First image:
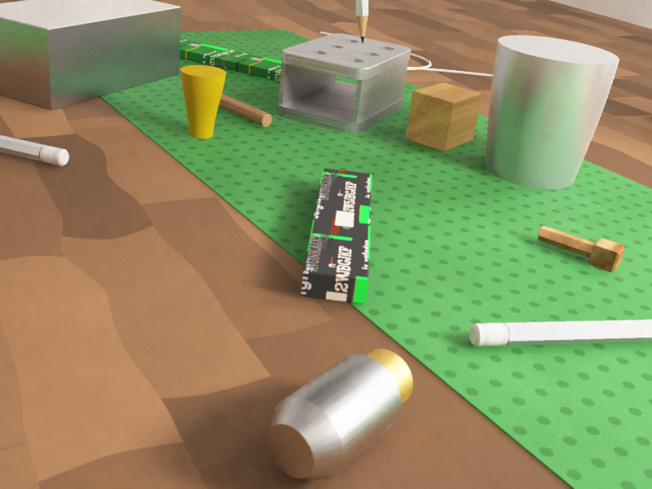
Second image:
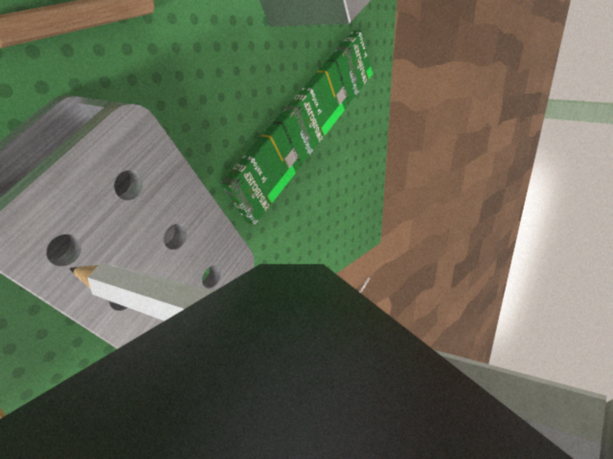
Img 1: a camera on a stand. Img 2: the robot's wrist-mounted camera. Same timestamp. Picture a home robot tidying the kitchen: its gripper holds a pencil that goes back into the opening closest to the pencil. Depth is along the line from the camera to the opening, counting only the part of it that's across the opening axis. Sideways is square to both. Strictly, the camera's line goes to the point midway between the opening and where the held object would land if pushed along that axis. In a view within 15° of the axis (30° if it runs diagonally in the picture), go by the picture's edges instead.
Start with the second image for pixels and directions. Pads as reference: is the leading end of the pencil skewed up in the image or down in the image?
Down
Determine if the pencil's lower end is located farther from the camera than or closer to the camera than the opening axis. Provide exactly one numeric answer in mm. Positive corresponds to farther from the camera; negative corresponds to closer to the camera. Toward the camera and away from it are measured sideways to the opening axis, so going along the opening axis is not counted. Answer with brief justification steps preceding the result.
The second image: leading end at (71, 268), opening at (64, 250)
The first image: leading end at (362, 43), opening at (356, 60)
Let g be the gap along the axis, d the offset away from the second image's camera, and s the offset downward in the second image
s ≈ 3.1 mm
In the second image it looks 4.0 mm out along the axis: 0.49 g + 0.87 d - 0.02 s = 4.0
In the first image it looks 10.8 mm out along the axis: 0.98 g + 0.21 d - 0.06 s = 10.8
Solving: g = 11.6 mm, d = -1.9 mm
=> -1.9
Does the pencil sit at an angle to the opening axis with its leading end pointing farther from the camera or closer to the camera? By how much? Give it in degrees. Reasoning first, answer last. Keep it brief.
Leading end at (71, 268)
50 mm back along its center line: (196, 308)
If it were straight, that would be at (196, 348)
The difference has a component of 19.2 px closer to the camera
At about 3.68 px/mm, that's 19.2 / 3.68 = 5.2 mm
Its rear end leans asin(5.2 / 50) = 6° that way, so its leading end points farther from the camera
=> Farther, 6 deg
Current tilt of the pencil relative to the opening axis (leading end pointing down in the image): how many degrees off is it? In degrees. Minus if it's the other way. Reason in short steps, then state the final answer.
Leading end at (71, 268)
50 mm back along its center line: (196, 308)
If it were straight, that would be at (196, 348)
The difference has a component of 34.3 px up in the image
At about 5.7 px/mm, that's 34.3 / 5.7 = 6.0 mm
Its rear end leans asin(6.0 / 50) = 7° that way, so its leading end points down in the image
=> 7
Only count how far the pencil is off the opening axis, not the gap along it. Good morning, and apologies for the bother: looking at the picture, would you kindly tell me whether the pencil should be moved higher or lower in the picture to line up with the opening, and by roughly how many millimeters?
Higher, by 3.1 mm
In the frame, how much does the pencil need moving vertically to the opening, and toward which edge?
3.1 mm, toward the top edge
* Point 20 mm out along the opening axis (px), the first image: (360, 27)
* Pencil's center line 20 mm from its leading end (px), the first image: (362, 9)
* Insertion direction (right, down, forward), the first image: [-0.11, 0.89, 0.44]
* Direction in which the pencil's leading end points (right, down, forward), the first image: [0.04, 0.87, 0.49]
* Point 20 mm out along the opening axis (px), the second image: (101, 272)
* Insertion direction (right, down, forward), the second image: [-0.78, -0.25, 0.57]
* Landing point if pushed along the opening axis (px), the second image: (51, 256)
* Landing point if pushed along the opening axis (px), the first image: (360, 62)
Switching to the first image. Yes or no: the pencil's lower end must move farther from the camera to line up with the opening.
Yes
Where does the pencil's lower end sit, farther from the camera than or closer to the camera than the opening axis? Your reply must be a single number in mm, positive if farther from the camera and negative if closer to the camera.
-2.6
